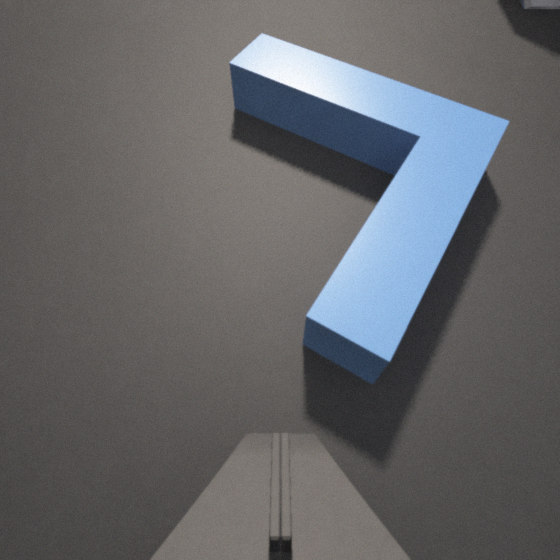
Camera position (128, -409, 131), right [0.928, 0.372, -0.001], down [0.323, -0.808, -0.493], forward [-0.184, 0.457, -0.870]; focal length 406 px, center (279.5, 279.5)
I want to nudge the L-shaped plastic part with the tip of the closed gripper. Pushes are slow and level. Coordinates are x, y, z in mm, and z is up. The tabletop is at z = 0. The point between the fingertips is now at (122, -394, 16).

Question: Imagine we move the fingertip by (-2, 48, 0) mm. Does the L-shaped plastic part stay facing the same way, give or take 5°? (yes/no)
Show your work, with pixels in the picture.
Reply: The push goes from (280, 438) to (330, 287).
In the picture, it goes mostly up.
The center of mass is at (372, 165). Projected to the push's height, it's at (374, 158).
The push's line passes through the center of mass.
Pushing up, through the center of mass, slides it with almost no turn.
Answer: yes
